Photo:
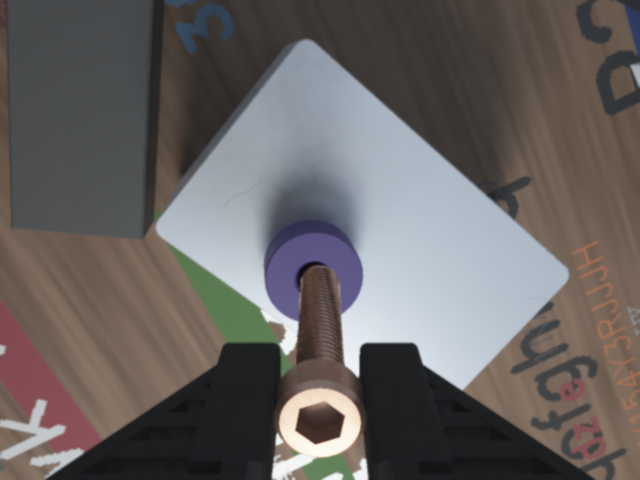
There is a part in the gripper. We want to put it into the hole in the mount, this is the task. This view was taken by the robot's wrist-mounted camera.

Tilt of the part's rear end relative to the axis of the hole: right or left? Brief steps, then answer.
Leading end at (319, 282)
30 mm back along its center line: (319, 357)
If it were straight, that would be at (340, 350)
The difference has a component of 21.5 px left
At about 6.26 px/mm, that's 21.5 / 6.26 = 3.4 mm
Its rear end leans asin(3.4 / 30) = 7° that way, so its leading end points right
=> Left
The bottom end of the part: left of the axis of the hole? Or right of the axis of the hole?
Right
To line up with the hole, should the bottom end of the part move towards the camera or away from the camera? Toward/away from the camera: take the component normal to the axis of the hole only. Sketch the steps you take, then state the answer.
Leading end at (319, 282), hole at (314, 279)
Gap along the axis ≈ 11.3 mm
Pushed straight in, it lands at (314, 263)
Its miss has a component of 14.5 px towards the camera
Scale that way ≈ 4.11 px/mm
Offset = 14.5 / 4.11 = 3.5 mm
=> Away
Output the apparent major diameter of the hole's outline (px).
36
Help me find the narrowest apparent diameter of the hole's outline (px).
33
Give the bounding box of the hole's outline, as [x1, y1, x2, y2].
[296, 261, 332, 295]
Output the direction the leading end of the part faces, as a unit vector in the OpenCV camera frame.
[0.00, -0.34, 0.94]
